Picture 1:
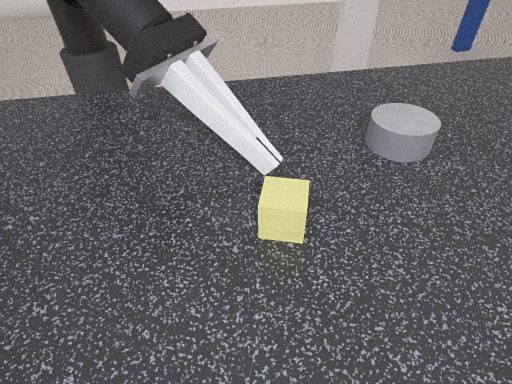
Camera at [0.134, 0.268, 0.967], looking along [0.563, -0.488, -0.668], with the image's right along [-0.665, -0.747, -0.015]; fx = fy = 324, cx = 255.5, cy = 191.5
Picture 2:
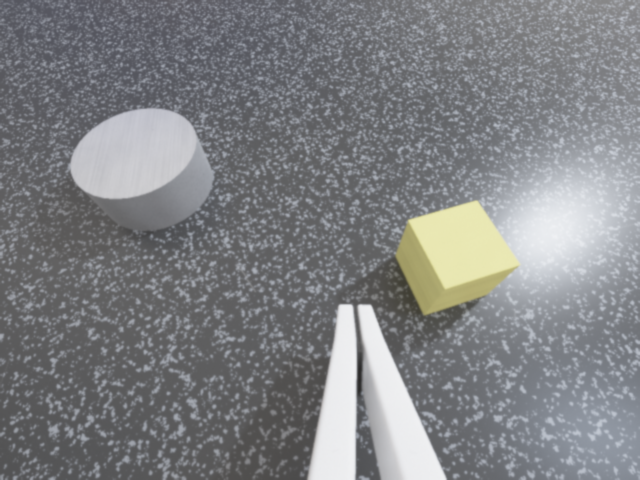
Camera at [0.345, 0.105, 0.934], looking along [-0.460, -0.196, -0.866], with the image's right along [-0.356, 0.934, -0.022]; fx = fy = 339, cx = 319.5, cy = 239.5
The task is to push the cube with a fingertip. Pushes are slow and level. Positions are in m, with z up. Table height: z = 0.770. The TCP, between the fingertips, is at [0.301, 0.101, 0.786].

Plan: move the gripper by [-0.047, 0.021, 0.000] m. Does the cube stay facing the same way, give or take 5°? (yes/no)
no
